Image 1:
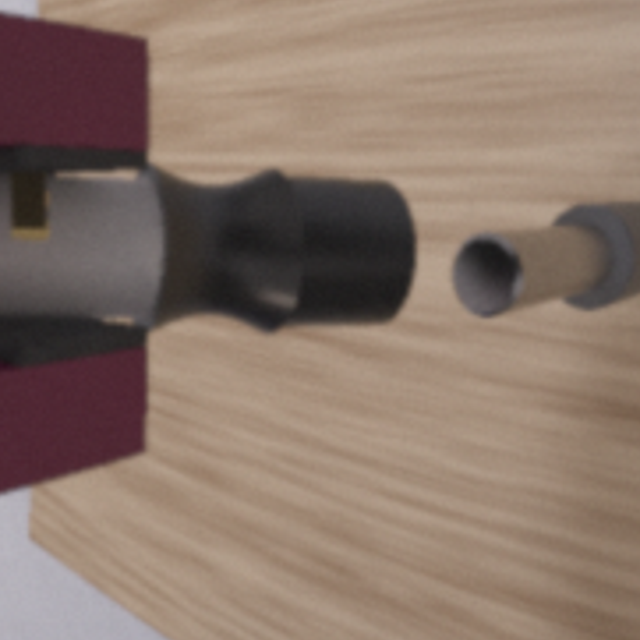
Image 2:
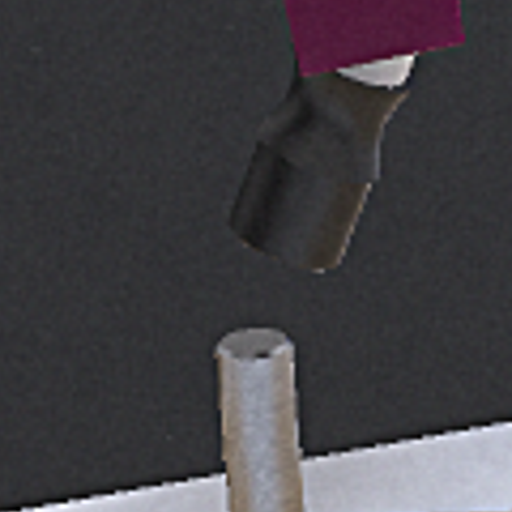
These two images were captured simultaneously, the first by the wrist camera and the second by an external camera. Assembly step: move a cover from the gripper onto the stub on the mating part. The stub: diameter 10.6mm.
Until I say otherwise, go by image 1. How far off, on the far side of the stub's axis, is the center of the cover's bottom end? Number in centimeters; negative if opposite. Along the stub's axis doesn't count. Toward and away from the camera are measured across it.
0.47
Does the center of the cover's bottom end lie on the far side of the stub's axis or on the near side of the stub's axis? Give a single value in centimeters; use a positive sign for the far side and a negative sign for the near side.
0.47
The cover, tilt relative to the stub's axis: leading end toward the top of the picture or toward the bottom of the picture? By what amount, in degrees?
6° down
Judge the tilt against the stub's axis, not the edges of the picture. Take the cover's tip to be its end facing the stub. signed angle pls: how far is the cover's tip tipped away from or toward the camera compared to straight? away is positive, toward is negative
-24°
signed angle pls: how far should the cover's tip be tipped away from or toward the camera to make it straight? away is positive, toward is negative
+24°
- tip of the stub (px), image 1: [483, 275]
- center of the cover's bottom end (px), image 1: [380, 252]
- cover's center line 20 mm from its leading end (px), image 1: [214, 250]
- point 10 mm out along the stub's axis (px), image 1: [443, 282]
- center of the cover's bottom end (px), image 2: [283, 241]
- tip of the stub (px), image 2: [253, 340]
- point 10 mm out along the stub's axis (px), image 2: [248, 273]
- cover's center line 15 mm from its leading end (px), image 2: [322, 144]
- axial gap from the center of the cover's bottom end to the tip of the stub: 1.56 cm
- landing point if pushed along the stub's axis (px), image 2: [291, 347]
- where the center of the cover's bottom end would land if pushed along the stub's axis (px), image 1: [448, 246]
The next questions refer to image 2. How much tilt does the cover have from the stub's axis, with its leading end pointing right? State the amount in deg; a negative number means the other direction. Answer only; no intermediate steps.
-24
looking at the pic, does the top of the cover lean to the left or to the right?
right
